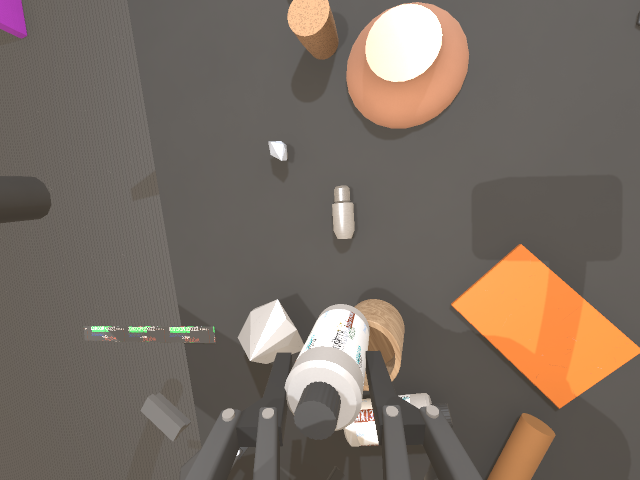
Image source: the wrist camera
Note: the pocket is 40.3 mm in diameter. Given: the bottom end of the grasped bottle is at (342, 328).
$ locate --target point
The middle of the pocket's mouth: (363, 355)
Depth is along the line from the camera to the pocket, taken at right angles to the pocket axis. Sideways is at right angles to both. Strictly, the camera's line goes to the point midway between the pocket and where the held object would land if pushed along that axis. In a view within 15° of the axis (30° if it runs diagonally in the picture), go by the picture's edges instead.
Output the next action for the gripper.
Tilt the grasped bottle's back end 7.8° left and 3.7° toward the camera, pivoting on its leading end. Shift the grasped bottle 19.2 mm right and 14.7 mm away from the camera. Then push it straight in.
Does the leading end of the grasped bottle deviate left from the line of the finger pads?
No
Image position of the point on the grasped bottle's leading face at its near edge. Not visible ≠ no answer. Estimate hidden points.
(353, 309)
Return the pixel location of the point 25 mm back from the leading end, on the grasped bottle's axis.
(336, 348)
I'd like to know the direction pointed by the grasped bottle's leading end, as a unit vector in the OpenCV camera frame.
[0.20, -0.17, 0.96]
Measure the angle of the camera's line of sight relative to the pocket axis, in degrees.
24.2
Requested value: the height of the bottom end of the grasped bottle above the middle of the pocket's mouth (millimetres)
14.7
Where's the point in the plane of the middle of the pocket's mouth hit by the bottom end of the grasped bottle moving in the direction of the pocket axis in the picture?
(347, 321)
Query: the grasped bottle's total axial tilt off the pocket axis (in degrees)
8.6
